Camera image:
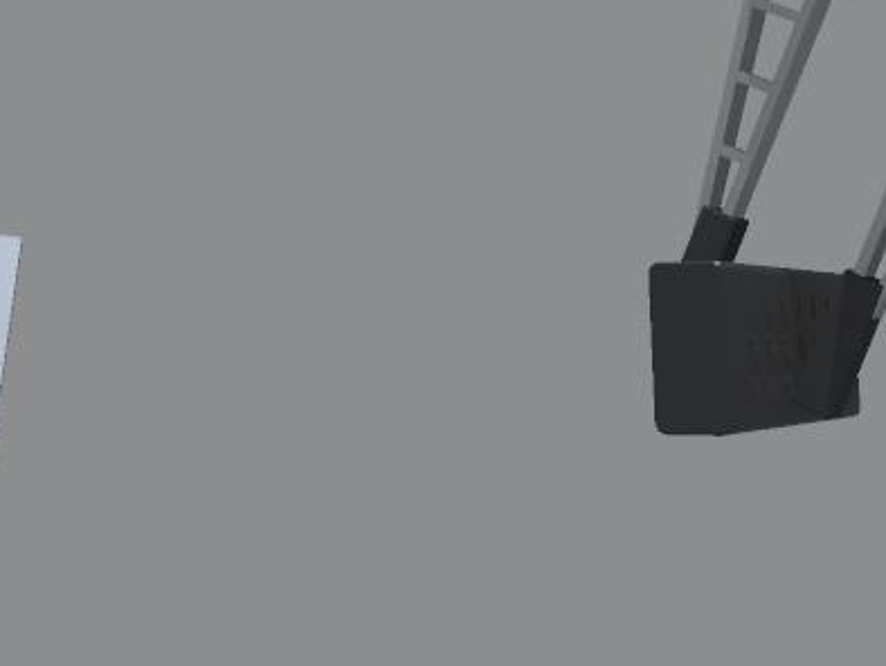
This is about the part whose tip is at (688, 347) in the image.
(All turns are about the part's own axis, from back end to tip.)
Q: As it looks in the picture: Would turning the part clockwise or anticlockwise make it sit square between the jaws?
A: clockwise
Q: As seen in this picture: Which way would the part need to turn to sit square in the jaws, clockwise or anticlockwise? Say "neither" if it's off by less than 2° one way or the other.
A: clockwise
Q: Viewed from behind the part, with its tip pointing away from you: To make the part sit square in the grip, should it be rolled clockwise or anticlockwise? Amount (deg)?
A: 26° anticlockwise
